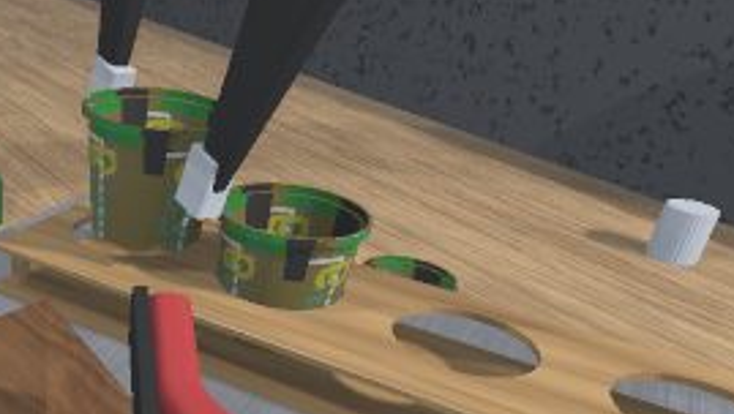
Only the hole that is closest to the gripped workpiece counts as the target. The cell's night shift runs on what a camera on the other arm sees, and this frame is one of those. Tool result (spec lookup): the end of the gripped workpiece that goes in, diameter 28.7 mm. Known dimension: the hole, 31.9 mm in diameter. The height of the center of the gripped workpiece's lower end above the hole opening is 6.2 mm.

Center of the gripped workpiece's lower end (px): (145, 228)
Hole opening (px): (128, 232)
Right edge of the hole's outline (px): (185, 237)
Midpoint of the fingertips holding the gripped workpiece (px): (147, 158)
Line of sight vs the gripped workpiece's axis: 67°
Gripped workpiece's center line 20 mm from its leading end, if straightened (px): (152, 154)
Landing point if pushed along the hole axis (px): (143, 249)
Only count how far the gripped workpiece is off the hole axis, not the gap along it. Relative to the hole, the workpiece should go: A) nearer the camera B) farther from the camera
B
